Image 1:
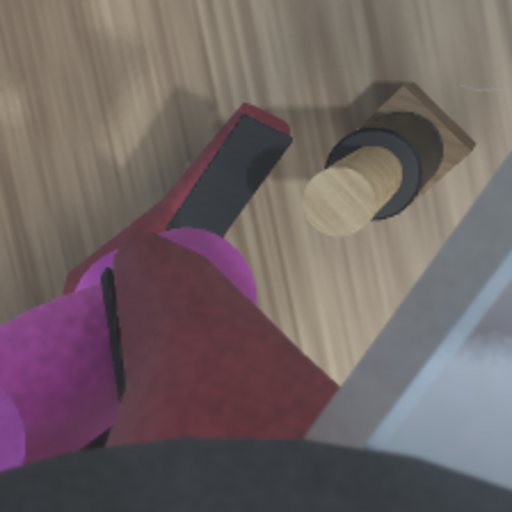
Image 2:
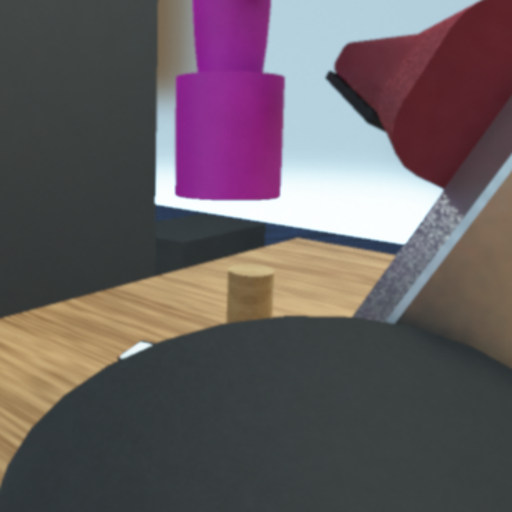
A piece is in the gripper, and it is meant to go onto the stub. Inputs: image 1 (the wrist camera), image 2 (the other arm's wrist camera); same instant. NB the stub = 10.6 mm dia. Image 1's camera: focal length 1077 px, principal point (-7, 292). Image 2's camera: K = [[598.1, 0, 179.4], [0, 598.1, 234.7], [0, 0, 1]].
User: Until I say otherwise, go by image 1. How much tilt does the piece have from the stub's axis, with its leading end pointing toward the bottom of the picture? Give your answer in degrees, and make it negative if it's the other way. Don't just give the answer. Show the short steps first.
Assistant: Leading end at (188, 295)
50 mm back along its center line: (64, 372)
If it were straight, that would be at (53, 394)
The difference has a component of 23.2 px toward the top of the picture
At about 9.06 px/mm, that's 23.2 / 9.06 = 2.6 mm
Its tail end leans asin(2.6 / 50) = 3° that way, so its leading end points toward the bottom of the picture
Final answer: +3
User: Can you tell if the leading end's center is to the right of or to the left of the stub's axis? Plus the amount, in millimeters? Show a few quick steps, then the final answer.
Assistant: Leading end at (188, 295), stub at (338, 202)
Gap along the axis ≈ 19.5 mm
Pushed straight on, it lands at (222, 270)
Its miss has a component of 111.0 px to the left
Scale that way ≈ 6.44 px/mm
Offset = 111.0 / 6.44 = 17.2 mm
Final answer: 17.2 mm left
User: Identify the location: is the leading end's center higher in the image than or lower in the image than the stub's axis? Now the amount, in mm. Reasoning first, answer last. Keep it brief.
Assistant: Leading end at (188, 295), stub at (338, 202)
Gap along the axis ≈ 19.5 mm
Pushed straight on, it lands at (222, 270)
Its miss has a component of 77.3 px toward the bottom of the picture
Scale that way ≈ 6.27 px/mm
Offset = 77.3 / 6.27 = 12.3 mm
Final answer: 12.3 mm lower
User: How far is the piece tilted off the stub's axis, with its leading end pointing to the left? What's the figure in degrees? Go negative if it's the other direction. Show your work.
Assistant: Leading end at (188, 295)
50 mm back along its center line: (64, 372)
If it were straight, that would be at (53, 394)
The difference has a component of 10.3 px to the right
At about 8.85 px/mm, that's 10.3 / 8.85 = 1.2 mm
Its tail end leans asin(1.2 / 50) = 1° that way, so its leading end points to the left
Final answer: +1
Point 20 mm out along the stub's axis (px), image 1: (314, 221)
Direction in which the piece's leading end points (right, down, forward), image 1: [0.42, -0.16, 0.89]
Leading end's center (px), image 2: (227, 196)
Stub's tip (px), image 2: (251, 269)
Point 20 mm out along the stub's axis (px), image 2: (255, 182)
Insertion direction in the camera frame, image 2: [-0.02, 0.98, 0.20]
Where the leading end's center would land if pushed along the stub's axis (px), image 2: (223, 295)
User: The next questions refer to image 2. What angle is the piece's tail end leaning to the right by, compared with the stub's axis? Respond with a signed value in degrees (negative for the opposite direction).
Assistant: -1
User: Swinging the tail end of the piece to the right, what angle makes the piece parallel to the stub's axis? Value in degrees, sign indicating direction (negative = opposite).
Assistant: +1
